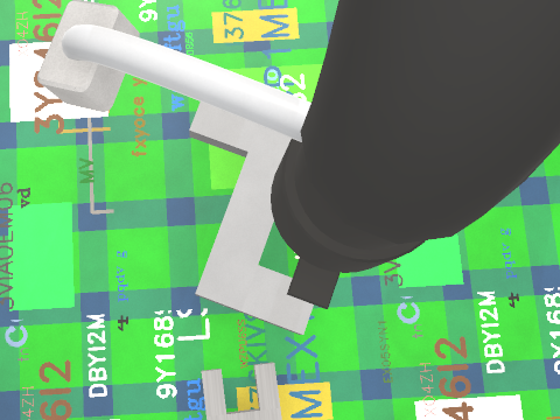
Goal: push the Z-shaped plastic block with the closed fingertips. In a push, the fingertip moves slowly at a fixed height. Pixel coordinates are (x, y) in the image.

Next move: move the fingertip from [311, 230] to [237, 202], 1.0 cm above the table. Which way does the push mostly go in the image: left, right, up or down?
left

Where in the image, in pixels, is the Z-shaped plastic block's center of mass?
[252, 209]

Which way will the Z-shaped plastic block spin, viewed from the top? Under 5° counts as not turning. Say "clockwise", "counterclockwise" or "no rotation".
no rotation
